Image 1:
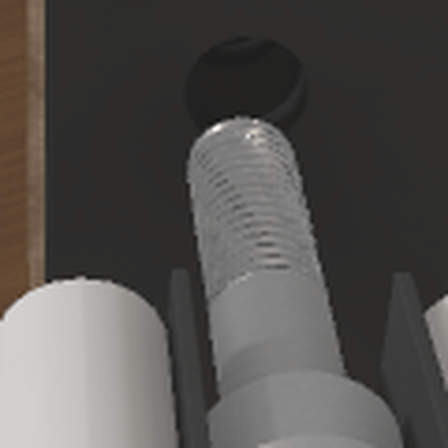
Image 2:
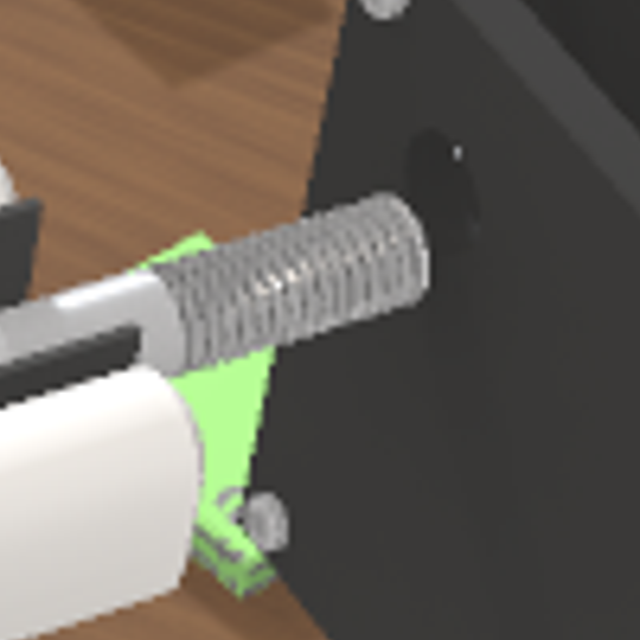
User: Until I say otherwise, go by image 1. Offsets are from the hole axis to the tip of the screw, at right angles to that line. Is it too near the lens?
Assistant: No
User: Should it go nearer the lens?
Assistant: Yes
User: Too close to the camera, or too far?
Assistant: Too far.
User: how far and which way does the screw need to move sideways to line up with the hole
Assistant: 2 mm right
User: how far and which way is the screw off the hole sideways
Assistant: 2 mm left
